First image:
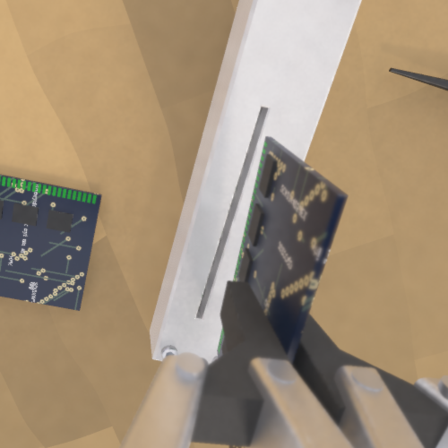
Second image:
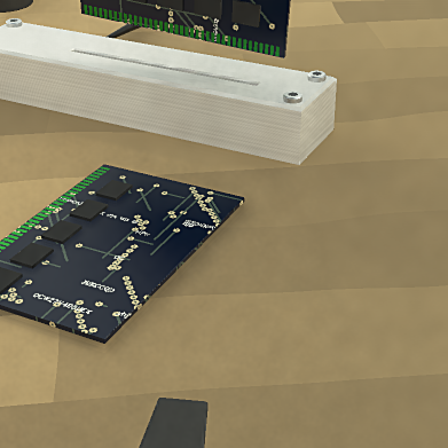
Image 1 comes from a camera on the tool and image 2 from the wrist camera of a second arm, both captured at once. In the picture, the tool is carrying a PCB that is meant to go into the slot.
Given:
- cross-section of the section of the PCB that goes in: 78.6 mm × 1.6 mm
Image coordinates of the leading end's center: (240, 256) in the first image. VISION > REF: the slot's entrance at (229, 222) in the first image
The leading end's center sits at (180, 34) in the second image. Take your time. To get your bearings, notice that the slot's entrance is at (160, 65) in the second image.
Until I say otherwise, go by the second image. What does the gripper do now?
Tilt the PCB's rear end 2 degrees left and 9 degrees away from the camera, pivoting on its leading end. Turn it 7 degrees clockwise, as seen from its rear end. Move the PCB 8.0 mm left and 1.6 mm away from the camera. Then push it straight in.
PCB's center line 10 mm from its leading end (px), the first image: (245, 272)
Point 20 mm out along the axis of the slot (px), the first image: (247, 242)
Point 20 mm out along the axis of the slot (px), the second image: (156, 11)
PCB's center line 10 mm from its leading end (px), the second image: (180, 8)
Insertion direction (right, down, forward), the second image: [0.01, 0.82, 0.57]
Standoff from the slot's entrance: 11.8 mm
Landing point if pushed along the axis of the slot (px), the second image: (182, 66)
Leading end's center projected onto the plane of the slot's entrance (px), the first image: (230, 243)

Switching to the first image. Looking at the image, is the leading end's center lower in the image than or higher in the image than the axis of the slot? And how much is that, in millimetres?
Lower, 8.1 mm
